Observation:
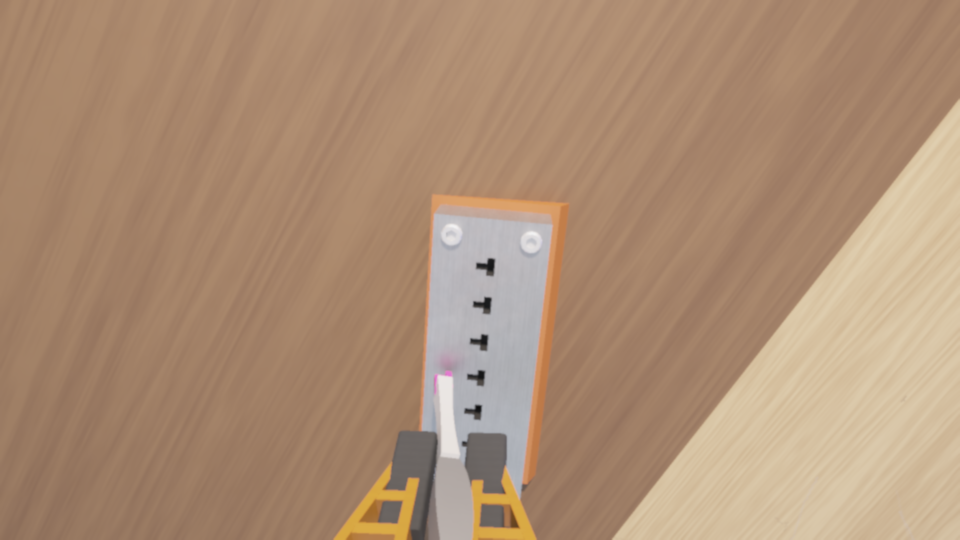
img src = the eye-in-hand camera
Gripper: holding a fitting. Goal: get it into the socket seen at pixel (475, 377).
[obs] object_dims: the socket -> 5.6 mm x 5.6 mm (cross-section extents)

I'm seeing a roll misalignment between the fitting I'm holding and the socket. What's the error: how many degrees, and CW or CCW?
6.8° CW
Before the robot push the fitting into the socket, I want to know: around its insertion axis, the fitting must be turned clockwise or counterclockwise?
Counterclockwise
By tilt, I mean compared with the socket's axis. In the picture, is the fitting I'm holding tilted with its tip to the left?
Yes
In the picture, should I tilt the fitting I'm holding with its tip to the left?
No
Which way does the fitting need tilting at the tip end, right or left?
Right
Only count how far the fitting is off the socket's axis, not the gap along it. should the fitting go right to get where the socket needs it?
yes
